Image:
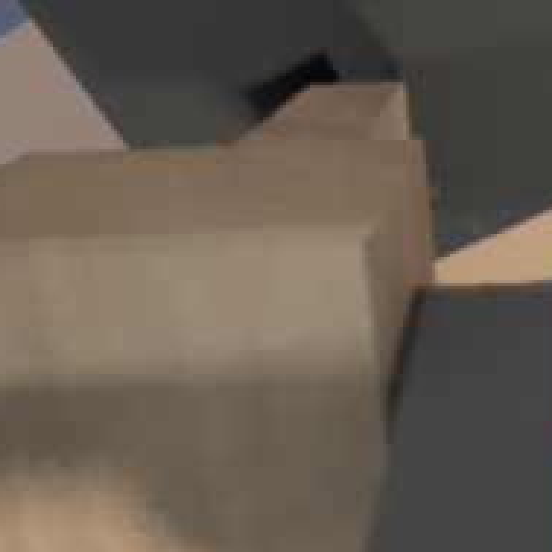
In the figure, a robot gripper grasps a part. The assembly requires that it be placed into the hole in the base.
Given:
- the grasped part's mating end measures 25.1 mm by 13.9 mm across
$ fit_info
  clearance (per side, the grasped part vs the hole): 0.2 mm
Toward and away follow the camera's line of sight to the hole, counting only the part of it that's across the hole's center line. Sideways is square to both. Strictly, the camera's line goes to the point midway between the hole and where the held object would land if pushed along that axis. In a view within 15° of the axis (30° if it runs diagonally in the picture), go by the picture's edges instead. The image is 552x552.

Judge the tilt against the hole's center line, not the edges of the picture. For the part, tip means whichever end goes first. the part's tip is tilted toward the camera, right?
no
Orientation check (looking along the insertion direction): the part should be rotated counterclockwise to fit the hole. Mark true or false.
True
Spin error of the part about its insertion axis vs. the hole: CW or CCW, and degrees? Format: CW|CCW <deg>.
CW 24
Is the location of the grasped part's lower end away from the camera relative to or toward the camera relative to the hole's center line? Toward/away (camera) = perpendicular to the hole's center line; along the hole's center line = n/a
Toward
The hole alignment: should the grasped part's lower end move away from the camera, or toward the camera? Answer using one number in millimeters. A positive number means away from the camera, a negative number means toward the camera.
4
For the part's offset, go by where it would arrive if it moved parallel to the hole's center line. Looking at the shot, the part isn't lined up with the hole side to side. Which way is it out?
Right
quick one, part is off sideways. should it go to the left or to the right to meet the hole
to the left
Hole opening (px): [329, 143]
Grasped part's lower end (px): [367, 165]
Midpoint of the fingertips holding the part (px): [212, 399]
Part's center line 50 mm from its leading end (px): [305, 255]
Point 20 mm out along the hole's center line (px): [304, 193]
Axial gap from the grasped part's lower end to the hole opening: 10 mm
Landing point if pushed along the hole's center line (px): [377, 141]
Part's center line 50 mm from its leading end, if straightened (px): [300, 325]
